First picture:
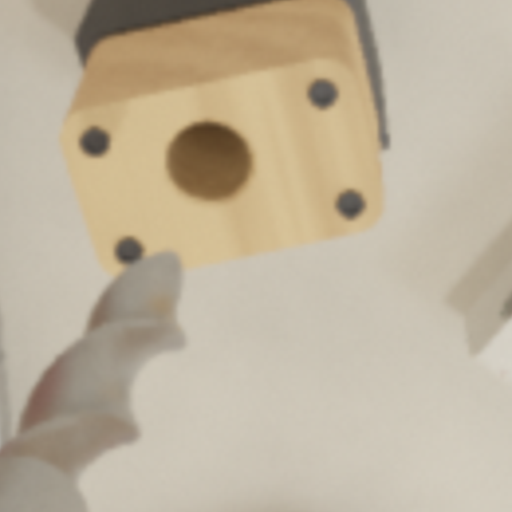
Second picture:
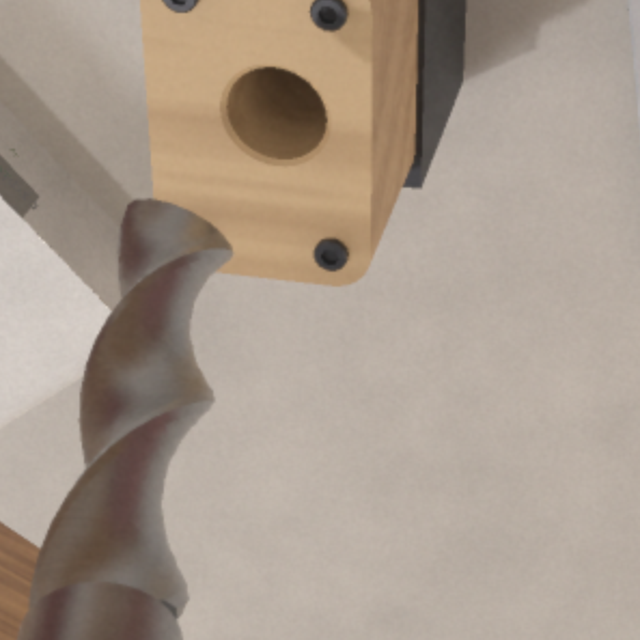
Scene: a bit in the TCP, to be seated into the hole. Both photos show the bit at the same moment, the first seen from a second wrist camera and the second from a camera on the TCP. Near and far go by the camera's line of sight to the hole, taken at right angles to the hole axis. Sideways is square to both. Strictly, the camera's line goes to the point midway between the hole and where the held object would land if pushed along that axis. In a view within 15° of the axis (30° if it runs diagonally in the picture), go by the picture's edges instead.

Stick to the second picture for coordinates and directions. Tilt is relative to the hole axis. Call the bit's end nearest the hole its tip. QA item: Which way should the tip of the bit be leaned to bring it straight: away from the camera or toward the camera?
The tip should be leaned 7° toward the camera.

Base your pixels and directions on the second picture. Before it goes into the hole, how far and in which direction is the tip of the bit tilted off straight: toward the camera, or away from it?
7° away from the camera

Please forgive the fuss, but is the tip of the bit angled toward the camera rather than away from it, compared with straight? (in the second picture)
No

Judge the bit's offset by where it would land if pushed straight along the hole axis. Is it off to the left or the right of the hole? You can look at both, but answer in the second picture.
left

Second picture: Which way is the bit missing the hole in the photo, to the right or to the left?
It's missing it to the left.

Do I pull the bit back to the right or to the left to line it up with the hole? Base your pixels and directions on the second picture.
right

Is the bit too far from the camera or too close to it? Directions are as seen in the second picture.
Too close to the camera, by 3 mm.

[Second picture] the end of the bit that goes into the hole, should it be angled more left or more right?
right

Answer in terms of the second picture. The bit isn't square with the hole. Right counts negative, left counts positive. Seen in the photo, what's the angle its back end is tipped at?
-9°
